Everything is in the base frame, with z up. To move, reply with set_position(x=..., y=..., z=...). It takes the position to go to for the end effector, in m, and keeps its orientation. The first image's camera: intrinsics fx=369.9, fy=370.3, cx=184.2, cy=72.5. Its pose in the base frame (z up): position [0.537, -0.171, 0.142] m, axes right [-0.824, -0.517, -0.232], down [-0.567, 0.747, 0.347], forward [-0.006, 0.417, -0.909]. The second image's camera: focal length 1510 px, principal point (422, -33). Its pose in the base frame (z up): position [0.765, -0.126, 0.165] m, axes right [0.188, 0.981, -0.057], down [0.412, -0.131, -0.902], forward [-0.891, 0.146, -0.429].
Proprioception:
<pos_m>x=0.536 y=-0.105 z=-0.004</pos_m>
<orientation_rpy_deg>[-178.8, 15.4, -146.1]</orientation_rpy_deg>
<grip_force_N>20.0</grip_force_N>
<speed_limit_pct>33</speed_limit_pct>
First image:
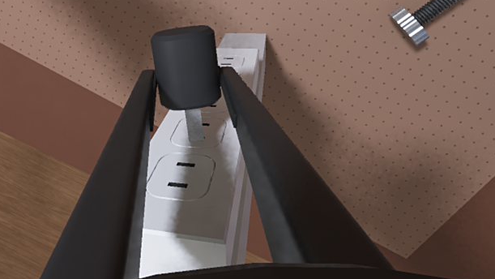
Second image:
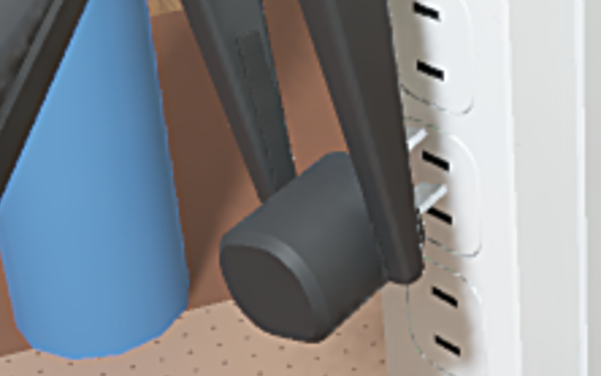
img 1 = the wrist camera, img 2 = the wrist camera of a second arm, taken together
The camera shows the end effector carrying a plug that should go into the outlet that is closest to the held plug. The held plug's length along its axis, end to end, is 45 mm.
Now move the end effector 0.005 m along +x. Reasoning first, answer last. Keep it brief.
Now at x=0.536 y=-0.105 z=-0.004
Move by x=0.005 y=0.000 z=0.000
x: 0.536 + 0.005 = 0.541
y: -0.105 + 0.000 = -0.105
z: -0.004 + 0.000 = -0.004
So: set_position(x=0.541, y=-0.105, z=-0.004)

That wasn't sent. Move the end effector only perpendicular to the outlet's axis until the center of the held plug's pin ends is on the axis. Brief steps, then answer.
Now at x=0.536 y=-0.105 z=-0.004
Move by x=0.000 y=0.000 z=-0.008
x: 0.536 + 0.000 = 0.536
y: -0.105 + 0.000 = -0.105
z: -0.004 - 0.008 = -0.012
So: set_position(x=0.536, y=-0.105, z=-0.012)
